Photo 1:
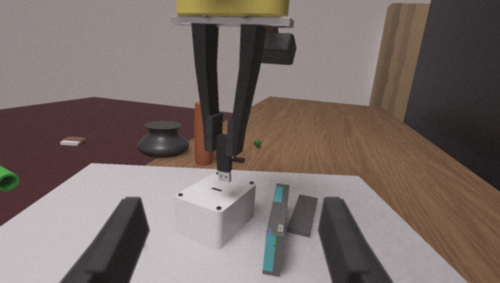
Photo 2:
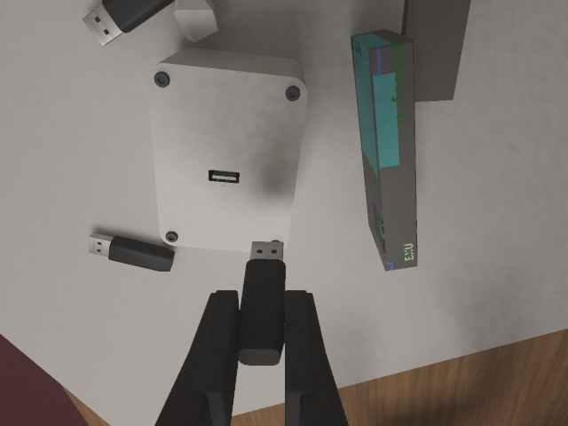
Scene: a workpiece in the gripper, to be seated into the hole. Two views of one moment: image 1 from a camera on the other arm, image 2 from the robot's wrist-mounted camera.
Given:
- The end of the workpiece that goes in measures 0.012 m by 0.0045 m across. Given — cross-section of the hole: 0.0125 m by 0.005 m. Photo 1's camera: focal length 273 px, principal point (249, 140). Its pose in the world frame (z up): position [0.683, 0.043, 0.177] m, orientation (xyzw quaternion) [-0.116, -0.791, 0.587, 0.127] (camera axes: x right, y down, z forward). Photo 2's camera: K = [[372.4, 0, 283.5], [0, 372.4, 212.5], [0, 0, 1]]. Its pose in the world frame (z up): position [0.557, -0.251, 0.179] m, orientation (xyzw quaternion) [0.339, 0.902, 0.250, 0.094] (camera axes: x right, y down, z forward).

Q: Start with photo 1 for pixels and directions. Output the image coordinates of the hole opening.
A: (216, 189)

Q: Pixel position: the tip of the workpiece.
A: (224, 180)

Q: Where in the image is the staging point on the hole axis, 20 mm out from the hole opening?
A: (217, 172)

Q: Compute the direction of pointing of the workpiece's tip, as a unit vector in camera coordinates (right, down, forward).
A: [-0.01, 0.93, 0.37]

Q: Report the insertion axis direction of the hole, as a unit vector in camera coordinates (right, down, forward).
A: [-0.07, 0.96, 0.28]

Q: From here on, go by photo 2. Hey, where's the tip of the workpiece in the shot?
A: (267, 245)

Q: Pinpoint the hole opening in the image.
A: (224, 176)

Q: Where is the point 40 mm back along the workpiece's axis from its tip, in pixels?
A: (260, 336)

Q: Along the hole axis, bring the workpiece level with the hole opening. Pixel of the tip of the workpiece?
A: (269, 215)

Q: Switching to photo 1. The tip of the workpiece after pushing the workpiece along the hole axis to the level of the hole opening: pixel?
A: (224, 201)

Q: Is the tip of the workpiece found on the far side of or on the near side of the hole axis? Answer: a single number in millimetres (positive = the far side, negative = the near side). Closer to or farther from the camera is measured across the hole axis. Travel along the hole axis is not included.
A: -24.8

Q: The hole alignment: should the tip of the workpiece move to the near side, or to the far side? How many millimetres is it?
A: far side, 24.8 mm

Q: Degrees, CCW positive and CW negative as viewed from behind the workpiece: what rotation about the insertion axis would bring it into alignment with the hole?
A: -6°

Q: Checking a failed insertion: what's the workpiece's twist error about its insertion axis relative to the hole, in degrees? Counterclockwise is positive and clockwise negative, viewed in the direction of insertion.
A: 6°

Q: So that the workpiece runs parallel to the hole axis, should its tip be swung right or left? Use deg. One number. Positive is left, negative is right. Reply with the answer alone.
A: 4

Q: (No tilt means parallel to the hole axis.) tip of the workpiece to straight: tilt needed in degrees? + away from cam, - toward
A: -5°

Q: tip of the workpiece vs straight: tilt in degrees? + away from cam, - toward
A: +5°

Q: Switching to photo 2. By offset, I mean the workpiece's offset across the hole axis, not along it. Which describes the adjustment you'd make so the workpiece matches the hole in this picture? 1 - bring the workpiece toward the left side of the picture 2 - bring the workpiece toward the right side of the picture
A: 1

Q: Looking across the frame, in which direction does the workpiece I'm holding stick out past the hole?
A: To the right.
